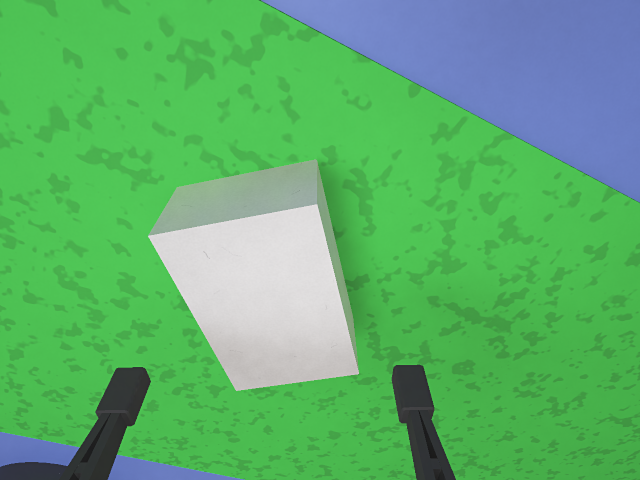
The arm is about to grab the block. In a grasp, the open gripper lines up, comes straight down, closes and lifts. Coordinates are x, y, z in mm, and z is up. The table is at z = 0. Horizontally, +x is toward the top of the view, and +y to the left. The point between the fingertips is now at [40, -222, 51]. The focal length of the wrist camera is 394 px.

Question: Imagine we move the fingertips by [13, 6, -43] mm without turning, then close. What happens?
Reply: It's held firmly, and lifts cleanly.

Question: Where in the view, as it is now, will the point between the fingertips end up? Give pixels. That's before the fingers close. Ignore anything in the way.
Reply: [261, 257]

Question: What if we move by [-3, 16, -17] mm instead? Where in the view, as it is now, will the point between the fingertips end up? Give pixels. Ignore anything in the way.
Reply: [230, 336]

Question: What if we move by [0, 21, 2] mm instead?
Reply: [201, 379]
